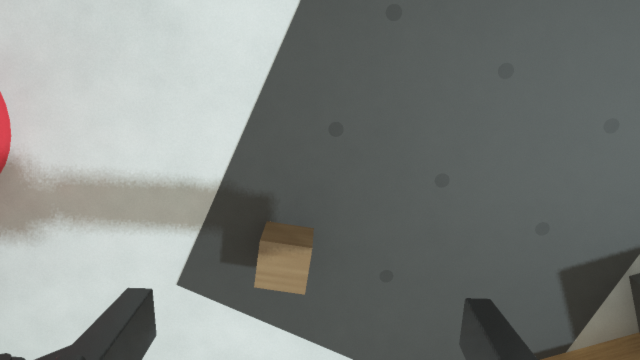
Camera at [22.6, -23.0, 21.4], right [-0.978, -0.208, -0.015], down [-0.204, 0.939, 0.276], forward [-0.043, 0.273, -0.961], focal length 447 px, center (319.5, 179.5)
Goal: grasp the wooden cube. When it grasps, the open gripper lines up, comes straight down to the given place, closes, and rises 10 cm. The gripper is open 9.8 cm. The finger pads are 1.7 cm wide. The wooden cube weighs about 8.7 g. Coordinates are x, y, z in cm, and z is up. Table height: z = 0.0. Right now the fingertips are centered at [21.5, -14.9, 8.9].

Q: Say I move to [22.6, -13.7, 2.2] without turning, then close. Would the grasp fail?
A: No.
